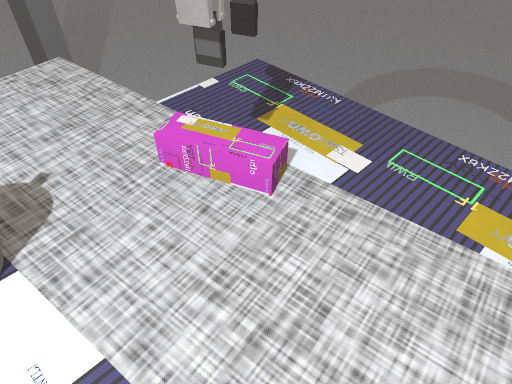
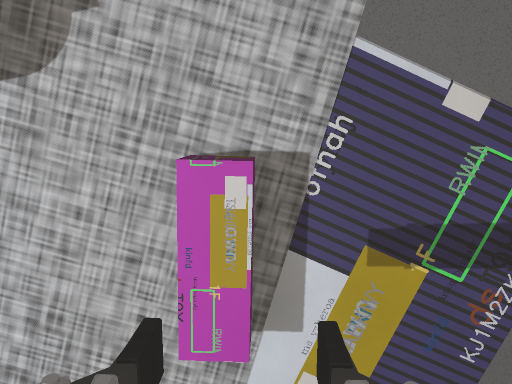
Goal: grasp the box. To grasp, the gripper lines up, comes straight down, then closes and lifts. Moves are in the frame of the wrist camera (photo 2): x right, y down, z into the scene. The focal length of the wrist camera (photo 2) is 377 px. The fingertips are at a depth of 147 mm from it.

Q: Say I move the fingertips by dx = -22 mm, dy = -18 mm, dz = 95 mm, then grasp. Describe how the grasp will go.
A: It's held firmly, and lifts cleanly.

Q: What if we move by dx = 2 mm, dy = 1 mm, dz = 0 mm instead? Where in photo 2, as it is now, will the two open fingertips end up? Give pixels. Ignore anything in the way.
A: (168, 349) and (322, 352)
